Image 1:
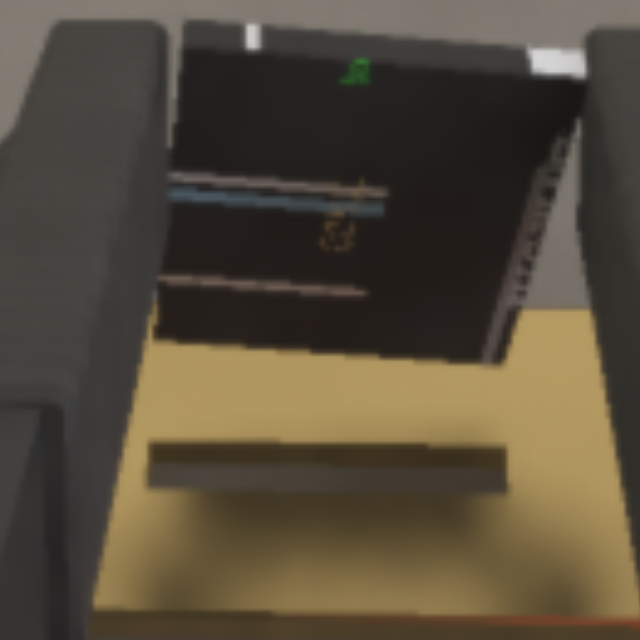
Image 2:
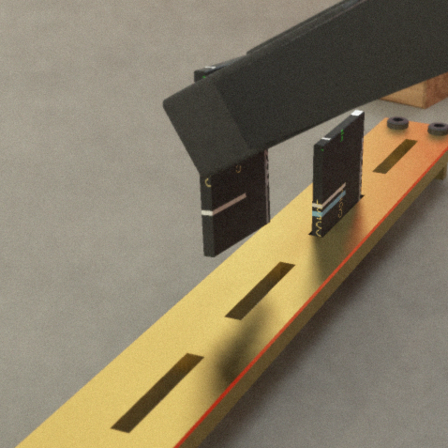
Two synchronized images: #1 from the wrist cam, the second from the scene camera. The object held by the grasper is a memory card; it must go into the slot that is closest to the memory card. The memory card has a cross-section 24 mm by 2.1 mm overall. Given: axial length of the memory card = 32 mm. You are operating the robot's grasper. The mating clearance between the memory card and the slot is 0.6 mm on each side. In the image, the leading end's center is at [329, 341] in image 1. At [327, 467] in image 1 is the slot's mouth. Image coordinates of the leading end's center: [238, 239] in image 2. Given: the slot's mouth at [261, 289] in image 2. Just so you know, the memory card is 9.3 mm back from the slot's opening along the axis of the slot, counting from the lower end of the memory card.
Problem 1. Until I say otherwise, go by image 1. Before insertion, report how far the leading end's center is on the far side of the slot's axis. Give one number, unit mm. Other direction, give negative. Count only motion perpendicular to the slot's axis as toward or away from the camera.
4.6
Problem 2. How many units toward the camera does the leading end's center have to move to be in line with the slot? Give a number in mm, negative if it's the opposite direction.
4.6
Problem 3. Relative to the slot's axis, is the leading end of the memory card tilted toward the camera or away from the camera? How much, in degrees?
Toward, 5°
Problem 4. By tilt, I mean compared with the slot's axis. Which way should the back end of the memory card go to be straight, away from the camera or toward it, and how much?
Toward the camera, 5 degrees.
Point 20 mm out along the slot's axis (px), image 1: [324, 335]
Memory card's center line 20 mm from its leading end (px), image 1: [363, 168]
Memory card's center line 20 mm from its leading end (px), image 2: [233, 130]
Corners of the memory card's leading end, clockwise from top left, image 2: [203, 256], [260, 222], [270, 222], [214, 257]
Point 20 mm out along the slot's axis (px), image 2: [261, 188]
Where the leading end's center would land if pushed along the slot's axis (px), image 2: [239, 284]
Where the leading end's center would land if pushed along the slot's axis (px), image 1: [330, 401]
